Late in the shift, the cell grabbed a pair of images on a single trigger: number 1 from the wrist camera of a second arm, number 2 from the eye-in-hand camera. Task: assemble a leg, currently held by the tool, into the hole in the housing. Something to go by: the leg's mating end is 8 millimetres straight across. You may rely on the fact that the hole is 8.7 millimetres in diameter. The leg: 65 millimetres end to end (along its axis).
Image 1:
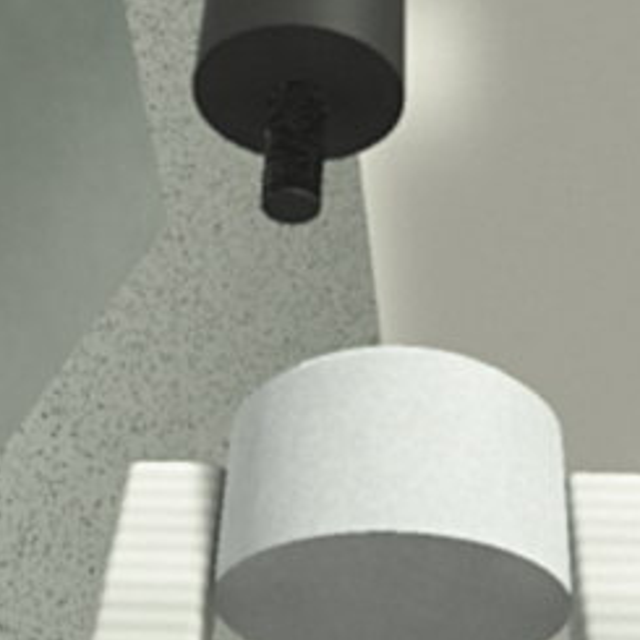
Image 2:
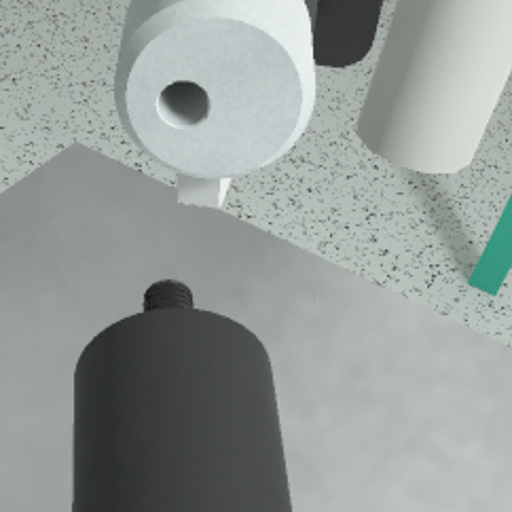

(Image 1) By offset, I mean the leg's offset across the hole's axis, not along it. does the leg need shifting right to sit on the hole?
yes
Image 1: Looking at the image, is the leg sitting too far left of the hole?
Yes
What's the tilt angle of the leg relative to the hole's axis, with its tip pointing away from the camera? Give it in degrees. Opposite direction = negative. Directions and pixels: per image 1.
5.8
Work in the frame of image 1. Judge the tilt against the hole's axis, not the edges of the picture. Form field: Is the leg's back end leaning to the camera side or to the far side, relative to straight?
The back end leans 5.8° to the camera side.
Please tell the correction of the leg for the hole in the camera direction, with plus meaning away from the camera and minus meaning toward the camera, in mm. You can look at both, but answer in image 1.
-1.3 mm
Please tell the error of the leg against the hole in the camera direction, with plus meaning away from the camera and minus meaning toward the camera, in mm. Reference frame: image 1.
+1.3 mm
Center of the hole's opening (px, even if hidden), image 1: [387, 449]
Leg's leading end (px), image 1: [290, 209]
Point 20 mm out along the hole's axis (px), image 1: [392, 302]
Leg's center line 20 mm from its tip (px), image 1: [299, 87]
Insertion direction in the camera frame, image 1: [-0.02, 0.80, -0.60]
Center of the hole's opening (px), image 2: [183, 105]
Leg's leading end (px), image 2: [167, 297]
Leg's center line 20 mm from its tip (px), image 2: [173, 390]
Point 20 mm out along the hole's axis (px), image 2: [177, 172]
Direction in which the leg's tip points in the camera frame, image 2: [-0.04, -0.73, 0.68]
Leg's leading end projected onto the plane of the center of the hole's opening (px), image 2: [178, 170]
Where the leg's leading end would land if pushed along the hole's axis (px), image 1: [267, 448]
